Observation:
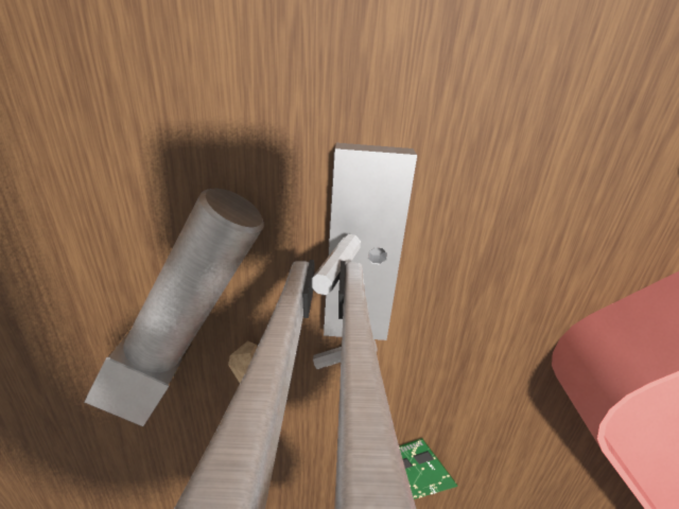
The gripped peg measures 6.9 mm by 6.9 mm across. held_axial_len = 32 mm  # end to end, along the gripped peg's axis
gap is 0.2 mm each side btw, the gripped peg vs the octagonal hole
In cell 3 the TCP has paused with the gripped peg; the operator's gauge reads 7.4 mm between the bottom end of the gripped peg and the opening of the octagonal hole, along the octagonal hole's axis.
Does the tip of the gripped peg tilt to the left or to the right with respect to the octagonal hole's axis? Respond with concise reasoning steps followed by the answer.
Tip at (351, 242)
30 mm back along its center line: (323, 282)
If it were straight, that would be at (350, 286)
The difference has a component of 27.3 px to the left
At about 3.2 px/mm, that's 27.3 / 3.2 = 8.5 mm
Its tail end leans asin(8.5 / 30) = 16° that way, so its tip points to the right
So: Right
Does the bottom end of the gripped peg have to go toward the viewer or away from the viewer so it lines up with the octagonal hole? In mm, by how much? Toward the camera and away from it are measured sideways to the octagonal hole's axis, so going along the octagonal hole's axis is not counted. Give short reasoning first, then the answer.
Tip at (351, 242), octagonal hole at (377, 256)
Gap along the axis ≈ 7.4 mm
Pushed straight in, it lands at (351, 234)
Its miss has a component of 23.0 px toward the viewer
Scale that way ≈ 2.21 px/mm
Offset = 23.0 / 2.21 = 10.4 mm
So: 10.4 mm away
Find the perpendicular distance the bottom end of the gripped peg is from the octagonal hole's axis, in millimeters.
14.4
